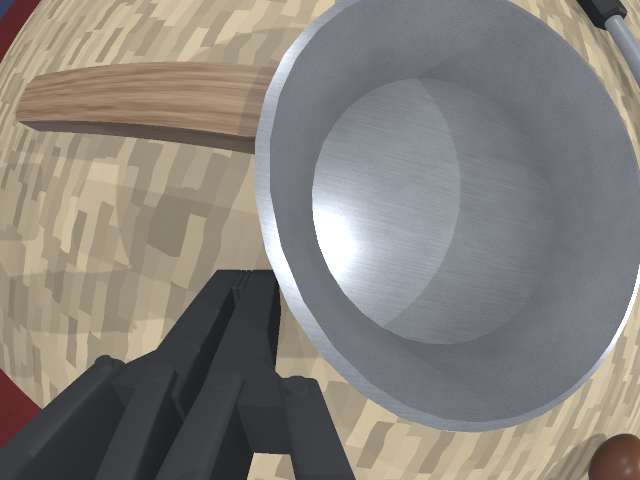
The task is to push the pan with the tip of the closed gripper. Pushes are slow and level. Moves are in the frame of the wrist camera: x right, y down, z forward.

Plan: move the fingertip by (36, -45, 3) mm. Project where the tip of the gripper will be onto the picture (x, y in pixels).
(342, 175)

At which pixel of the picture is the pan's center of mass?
(457, 188)

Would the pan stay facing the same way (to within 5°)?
No.

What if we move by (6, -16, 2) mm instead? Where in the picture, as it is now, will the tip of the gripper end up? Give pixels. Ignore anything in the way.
(264, 250)

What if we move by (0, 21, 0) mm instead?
(251, 343)

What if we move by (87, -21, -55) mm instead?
(563, 235)
